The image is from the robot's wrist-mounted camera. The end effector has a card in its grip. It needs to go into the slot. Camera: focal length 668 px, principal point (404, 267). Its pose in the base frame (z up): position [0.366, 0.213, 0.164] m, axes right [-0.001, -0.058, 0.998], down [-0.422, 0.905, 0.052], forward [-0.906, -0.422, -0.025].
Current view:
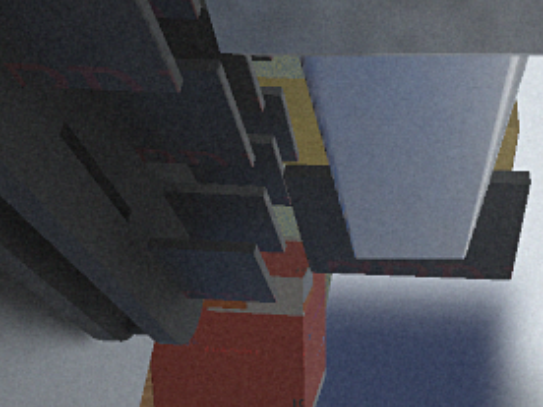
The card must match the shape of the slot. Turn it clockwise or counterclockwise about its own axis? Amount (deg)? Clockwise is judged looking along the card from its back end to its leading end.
7 deg counterclockwise
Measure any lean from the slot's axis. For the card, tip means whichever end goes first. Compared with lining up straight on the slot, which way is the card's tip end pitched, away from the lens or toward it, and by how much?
Away from the lens, 2°
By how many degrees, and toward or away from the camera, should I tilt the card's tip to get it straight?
2 degrees, toward the camera.
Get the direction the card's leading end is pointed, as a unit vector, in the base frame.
[-0.04, 0.00, -1.00]
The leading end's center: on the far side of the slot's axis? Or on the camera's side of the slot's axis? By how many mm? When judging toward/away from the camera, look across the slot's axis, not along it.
3.0 mm to the camera's side
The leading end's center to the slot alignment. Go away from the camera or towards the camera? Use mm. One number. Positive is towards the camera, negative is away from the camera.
-3.0
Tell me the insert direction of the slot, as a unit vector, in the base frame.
[0.00, 0.00, -1.00]
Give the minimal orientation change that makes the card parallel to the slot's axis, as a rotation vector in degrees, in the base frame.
[0, -2, 0]
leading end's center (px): (298, 223)
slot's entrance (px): (99, 176)
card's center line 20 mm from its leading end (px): (436, 228)
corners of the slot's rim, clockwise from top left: (64, 119), (131, 210), (127, 222), (59, 134)
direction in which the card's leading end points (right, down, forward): [-1.00, -0.04, 0.06]
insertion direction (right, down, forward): [-1.00, -0.05, 0.03]
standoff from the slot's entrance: 31.0 mm
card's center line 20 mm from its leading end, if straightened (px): (435, 230)
